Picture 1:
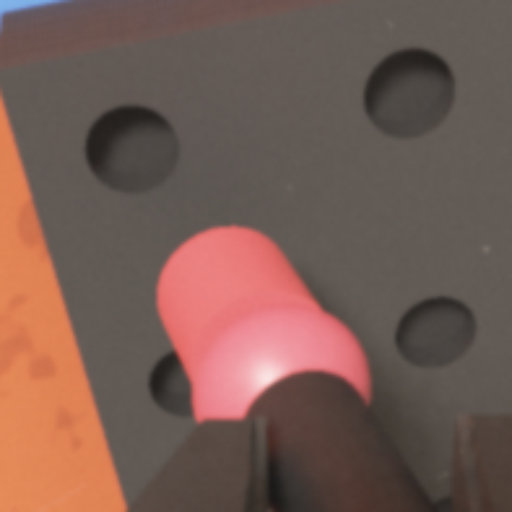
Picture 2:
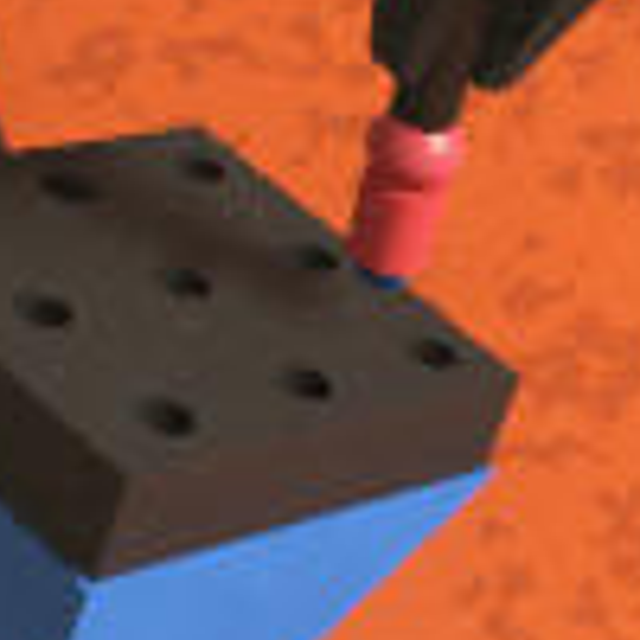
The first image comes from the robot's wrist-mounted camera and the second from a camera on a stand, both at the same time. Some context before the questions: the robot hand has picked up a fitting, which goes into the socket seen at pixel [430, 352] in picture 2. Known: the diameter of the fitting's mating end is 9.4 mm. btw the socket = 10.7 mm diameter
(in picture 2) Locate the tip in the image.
(380,275)
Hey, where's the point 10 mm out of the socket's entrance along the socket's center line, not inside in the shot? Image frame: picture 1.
(135,187)
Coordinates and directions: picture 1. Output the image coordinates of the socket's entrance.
(132,150)
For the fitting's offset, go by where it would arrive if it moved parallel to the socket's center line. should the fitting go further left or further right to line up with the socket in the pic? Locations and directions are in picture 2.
further right
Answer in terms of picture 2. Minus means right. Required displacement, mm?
-13.4 mm
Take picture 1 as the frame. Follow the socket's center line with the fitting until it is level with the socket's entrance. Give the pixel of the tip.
(207,232)
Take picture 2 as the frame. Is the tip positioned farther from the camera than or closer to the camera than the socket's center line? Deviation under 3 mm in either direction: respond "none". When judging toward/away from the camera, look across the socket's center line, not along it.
none
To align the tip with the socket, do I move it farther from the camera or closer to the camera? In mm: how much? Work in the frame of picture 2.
1.6 mm closer
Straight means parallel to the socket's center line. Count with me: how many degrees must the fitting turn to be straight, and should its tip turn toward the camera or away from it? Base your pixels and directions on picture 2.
9 degrees, toward the camera.
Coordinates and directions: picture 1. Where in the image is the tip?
(213,271)
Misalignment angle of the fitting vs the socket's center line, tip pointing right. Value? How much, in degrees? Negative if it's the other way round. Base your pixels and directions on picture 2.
+5
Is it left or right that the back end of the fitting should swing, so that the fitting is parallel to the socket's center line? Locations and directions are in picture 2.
Right
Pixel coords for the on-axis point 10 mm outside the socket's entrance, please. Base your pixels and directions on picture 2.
(449,304)
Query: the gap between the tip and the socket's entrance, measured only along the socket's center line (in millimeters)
9.8
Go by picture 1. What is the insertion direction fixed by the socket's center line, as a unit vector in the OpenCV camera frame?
[-0.13, -0.60, 0.79]
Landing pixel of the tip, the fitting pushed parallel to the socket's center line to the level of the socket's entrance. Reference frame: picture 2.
(362,322)
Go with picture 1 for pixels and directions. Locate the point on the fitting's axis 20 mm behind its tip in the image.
(260,353)
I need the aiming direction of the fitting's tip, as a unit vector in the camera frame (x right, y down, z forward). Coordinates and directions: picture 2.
[-0.28, 0.87, 0.42]
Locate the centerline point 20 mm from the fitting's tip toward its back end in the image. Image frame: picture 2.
(404,183)
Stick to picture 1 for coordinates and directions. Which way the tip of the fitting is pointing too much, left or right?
It points too much to the left.
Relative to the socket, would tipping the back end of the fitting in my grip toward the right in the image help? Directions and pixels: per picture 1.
No
